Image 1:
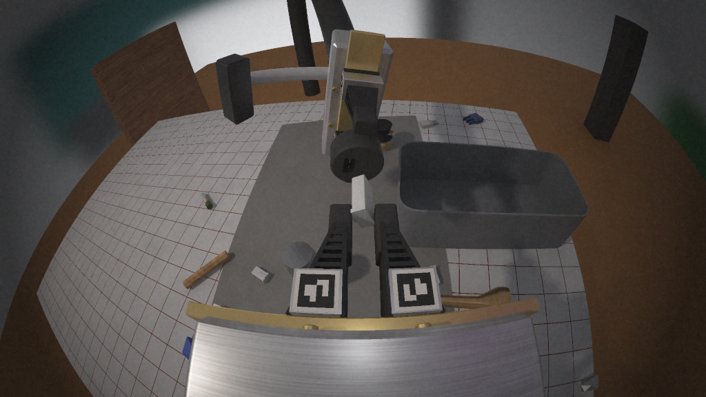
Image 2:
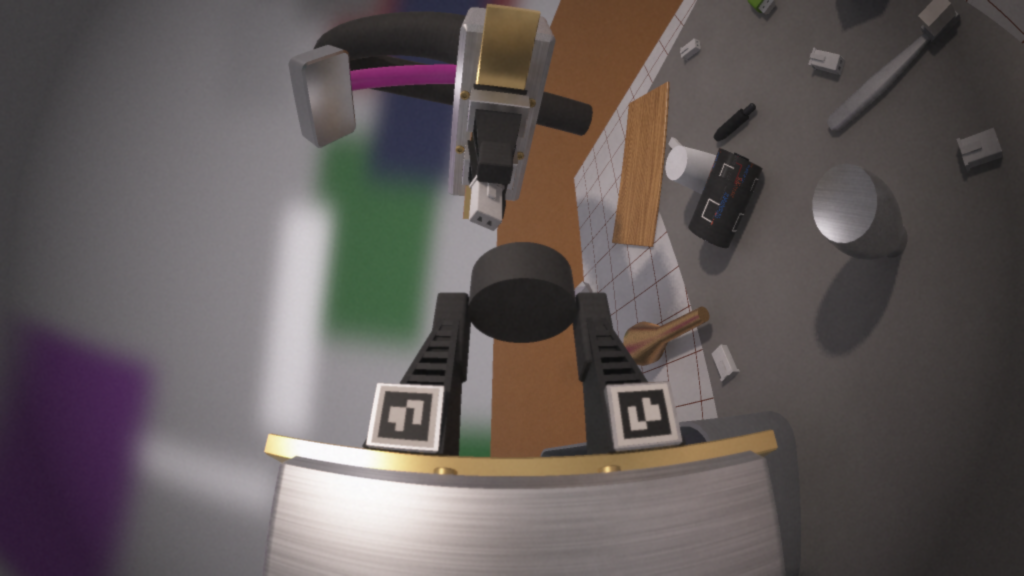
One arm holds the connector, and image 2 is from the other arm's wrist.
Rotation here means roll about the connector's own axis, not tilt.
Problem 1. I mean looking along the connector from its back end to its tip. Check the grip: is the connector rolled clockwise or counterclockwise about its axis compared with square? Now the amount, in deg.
counterclockwise, 24°
